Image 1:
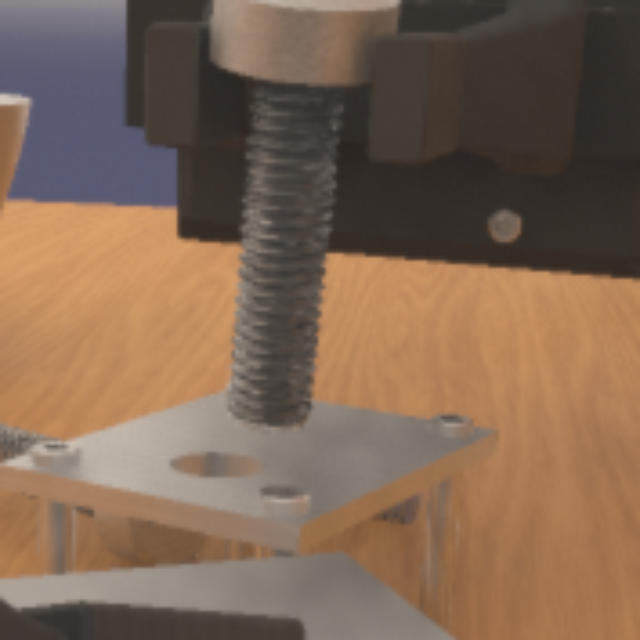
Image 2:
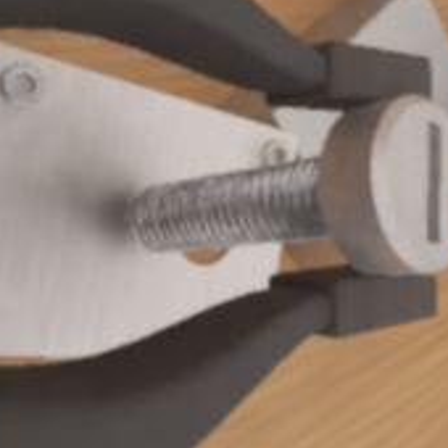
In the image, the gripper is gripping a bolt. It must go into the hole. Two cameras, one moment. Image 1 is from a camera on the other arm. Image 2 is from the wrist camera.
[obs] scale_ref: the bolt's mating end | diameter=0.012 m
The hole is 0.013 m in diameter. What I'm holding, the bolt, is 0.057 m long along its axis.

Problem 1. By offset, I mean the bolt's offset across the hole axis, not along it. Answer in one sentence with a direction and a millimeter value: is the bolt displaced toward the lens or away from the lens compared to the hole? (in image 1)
It is displaced 10.9 mm away from the lens.
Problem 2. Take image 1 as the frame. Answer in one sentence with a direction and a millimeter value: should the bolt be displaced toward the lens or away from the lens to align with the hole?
It should be displaced 10.9 mm toward the lens.
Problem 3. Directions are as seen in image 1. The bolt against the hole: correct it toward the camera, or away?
toward the camera
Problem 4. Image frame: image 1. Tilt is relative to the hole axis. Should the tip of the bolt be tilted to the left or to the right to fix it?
The tip should be tilted to the right.
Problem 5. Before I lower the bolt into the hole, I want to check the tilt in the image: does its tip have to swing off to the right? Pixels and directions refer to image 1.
Yes
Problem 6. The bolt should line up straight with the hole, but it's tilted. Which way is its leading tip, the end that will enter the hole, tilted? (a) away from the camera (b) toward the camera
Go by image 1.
a
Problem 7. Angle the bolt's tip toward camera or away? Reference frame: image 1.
toward
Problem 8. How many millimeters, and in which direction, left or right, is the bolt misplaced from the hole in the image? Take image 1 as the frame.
6.8 mm, right
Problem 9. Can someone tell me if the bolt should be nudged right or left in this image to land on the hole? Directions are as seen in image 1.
It should be nudged left.
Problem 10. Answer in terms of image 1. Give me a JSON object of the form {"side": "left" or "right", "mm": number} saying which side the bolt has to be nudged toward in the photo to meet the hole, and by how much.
{"side": "left", "mm": 6.8}
